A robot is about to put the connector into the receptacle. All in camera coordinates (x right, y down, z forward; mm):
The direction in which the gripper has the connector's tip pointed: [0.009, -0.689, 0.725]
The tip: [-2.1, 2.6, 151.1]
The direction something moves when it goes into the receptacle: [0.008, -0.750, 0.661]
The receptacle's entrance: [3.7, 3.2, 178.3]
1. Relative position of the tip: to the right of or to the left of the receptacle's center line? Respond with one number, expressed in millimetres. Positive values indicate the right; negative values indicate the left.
-6
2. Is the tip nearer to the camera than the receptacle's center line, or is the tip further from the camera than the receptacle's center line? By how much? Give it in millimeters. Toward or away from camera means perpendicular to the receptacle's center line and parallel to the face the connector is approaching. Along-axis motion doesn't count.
21 mm nearer
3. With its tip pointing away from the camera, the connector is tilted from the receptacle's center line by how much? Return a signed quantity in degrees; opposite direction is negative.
5
